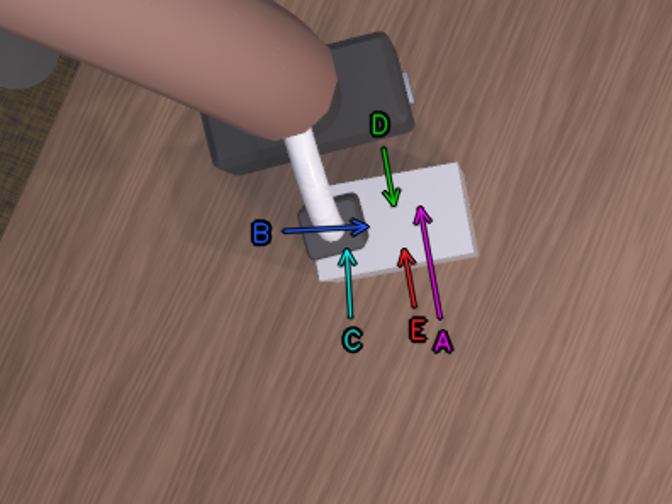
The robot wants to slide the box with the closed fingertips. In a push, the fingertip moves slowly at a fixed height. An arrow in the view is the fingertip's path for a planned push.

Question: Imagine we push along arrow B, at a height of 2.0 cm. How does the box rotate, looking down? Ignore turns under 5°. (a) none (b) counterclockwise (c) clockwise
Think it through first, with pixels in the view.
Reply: The push goes from [284, 231] to [366, 226].
In the view, it goes mostly right.
The center of mass is at [395, 225]. Projected to the push's height, it's at [399, 226].
The push's line passes through the center of mass.
Pushing right, through the center of mass, slides it with almost no turn.
Answer: a
